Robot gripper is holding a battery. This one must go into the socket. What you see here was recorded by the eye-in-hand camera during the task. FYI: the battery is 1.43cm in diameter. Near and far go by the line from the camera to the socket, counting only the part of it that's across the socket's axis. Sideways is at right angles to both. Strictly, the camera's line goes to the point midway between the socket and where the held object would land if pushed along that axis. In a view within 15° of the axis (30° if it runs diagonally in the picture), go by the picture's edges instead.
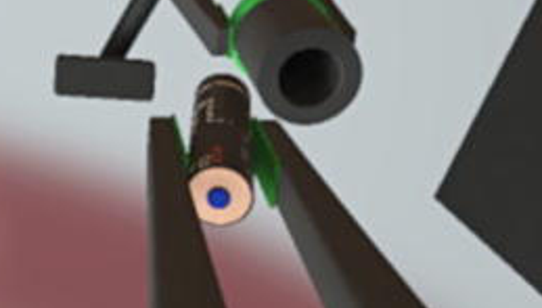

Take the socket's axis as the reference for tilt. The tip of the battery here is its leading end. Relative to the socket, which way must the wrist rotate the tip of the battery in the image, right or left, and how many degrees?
Left, 10 degrees
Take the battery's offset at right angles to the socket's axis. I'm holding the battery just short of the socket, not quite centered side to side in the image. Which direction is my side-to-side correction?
Rightward.
